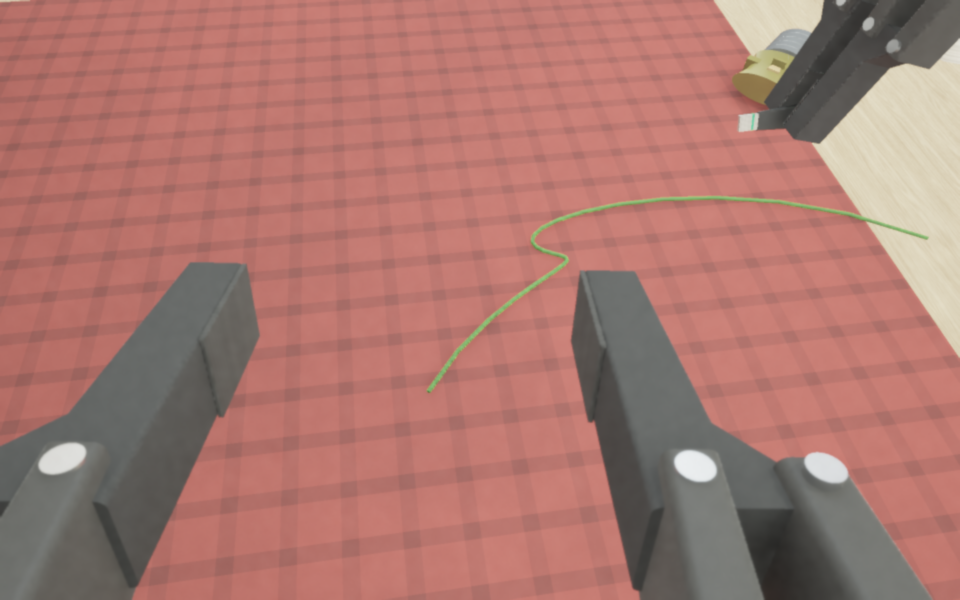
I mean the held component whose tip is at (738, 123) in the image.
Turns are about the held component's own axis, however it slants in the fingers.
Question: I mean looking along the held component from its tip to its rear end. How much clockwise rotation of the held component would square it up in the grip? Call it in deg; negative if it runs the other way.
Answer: 25.9

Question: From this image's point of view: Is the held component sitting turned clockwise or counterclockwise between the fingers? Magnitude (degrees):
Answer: Counterclockwise, 25.9 degrees

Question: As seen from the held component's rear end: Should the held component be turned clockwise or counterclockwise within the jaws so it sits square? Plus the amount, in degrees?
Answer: Counterclockwise, 25.9 degrees

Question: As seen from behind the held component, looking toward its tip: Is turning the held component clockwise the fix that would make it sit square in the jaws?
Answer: No
